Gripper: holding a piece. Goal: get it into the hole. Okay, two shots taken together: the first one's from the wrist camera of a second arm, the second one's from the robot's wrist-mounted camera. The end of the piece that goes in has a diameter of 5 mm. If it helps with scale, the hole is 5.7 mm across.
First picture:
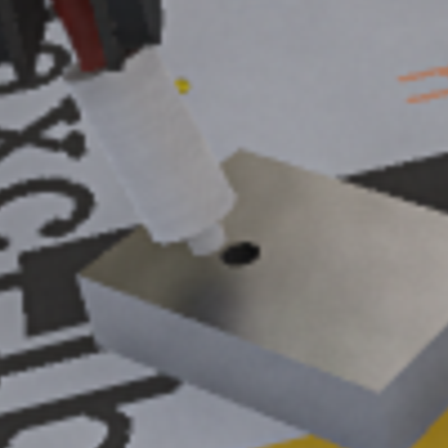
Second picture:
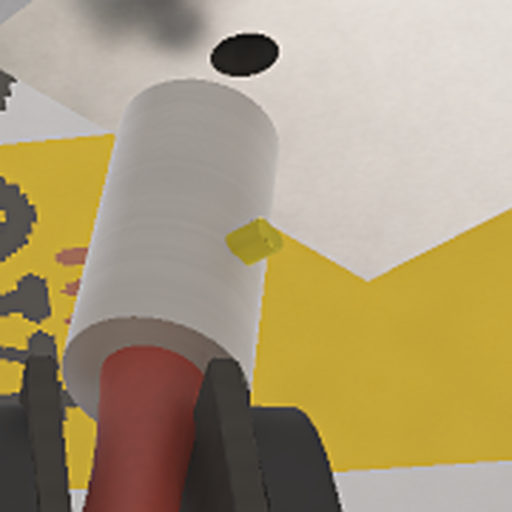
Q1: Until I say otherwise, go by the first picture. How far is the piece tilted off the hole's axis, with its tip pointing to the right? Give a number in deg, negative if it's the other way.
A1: 15
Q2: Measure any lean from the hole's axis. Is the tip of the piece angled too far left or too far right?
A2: Too far right
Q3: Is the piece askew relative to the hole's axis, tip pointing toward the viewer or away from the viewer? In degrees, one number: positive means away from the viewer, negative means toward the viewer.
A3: -13
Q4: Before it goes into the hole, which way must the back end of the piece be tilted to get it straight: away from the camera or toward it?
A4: The back end must be tilted 13° toward the camera.
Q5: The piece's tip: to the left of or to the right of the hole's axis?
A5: left
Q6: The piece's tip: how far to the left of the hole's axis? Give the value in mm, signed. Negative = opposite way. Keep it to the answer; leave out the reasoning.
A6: 3.8
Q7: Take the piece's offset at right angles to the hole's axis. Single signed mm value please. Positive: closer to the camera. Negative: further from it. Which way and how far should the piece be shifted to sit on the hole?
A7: -1.4
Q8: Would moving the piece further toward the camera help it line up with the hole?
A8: No
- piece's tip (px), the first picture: x=210, y=246
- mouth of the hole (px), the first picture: x=240, y=254
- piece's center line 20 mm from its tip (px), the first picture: x=143, y=124
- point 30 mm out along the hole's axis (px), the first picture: x=200, y=72
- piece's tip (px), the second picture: x=204, y=102
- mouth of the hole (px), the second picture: x=244, y=55
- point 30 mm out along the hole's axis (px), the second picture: x=317, y=380
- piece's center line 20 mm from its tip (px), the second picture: x=173, y=274
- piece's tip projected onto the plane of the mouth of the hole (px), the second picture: x=198, y=70
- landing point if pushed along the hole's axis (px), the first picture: x=215, y=266
